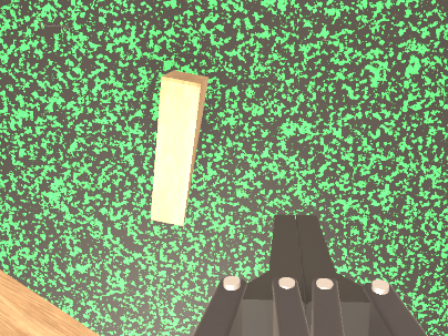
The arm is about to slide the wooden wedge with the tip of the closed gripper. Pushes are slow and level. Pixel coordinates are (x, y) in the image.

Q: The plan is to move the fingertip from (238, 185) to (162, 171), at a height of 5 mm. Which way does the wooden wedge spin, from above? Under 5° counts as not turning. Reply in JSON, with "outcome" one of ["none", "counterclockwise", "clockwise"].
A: {"outcome": "clockwise"}
